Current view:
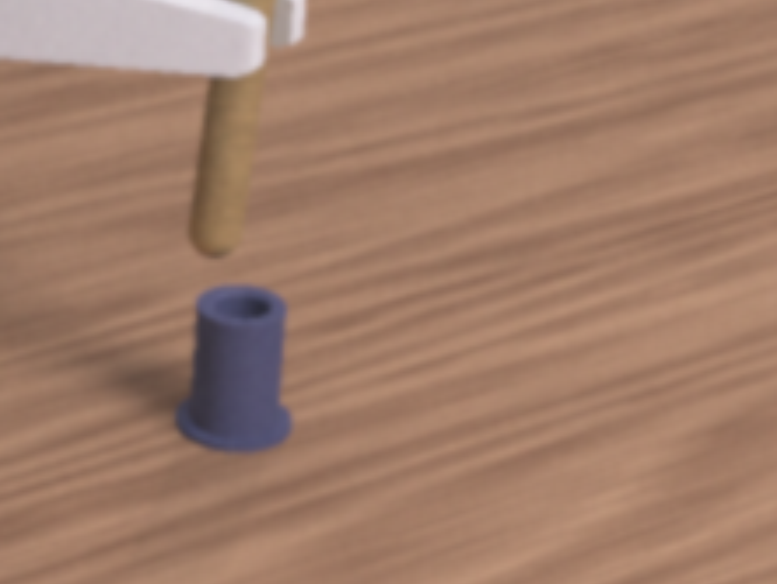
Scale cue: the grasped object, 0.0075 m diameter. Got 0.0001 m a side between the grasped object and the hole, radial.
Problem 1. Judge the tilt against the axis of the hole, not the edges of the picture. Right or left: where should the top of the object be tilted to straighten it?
left
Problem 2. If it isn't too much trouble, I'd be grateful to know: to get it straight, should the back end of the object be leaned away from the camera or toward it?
Toward
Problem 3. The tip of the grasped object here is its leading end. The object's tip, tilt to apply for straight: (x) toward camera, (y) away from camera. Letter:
y
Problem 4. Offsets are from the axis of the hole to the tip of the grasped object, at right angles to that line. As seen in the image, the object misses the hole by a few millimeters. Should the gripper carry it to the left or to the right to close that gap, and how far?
To the right, 4.5 mm
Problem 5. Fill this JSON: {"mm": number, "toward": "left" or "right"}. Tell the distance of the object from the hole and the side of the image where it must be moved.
{"mm": 4.5, "toward": "right"}
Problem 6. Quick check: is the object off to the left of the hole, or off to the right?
It's off to the left.
